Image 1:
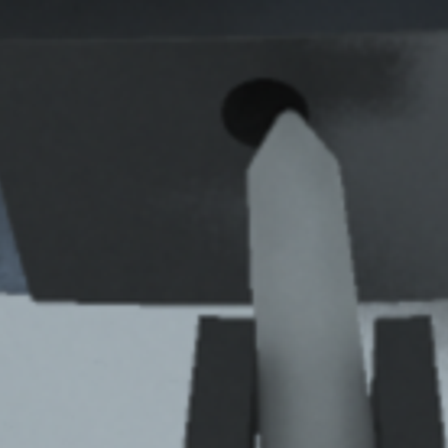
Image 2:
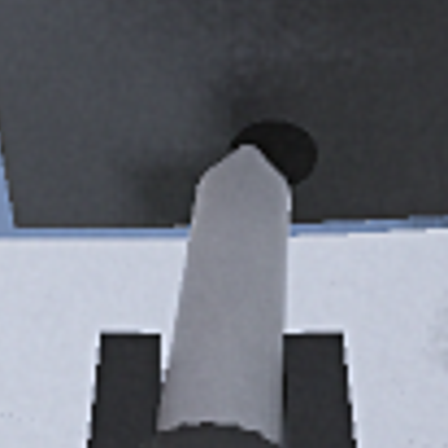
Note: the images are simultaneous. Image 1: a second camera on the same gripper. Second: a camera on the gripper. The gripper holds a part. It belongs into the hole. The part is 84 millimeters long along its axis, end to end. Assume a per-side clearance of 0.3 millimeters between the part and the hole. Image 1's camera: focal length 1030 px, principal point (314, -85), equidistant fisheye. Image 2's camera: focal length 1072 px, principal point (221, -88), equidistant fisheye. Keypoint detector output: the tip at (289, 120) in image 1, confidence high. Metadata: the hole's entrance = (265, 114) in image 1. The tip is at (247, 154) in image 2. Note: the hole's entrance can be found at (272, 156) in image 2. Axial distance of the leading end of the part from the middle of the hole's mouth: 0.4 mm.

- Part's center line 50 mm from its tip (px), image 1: (308, 340)
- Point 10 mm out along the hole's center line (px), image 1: (262, 147)
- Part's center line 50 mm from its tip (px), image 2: (228, 338)
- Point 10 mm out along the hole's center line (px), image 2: (274, 192)
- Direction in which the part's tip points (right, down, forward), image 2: [0.07, -0.32, 0.94]
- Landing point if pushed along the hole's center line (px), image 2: (247, 153)
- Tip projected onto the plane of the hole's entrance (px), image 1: (289, 118)

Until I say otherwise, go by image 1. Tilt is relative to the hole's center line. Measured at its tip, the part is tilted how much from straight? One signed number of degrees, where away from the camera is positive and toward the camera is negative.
-6°

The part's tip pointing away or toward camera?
toward

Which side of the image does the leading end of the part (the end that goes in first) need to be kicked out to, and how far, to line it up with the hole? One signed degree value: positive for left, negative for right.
-5°

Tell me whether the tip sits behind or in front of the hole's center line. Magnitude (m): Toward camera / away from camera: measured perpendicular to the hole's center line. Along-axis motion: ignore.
Behind, 0.001 m

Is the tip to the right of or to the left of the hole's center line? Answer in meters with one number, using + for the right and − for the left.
0.005

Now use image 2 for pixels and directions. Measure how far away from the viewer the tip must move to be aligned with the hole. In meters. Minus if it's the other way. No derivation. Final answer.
0.001

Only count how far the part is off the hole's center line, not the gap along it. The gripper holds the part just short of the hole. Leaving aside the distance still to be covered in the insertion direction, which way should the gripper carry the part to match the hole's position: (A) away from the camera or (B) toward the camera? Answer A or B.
A
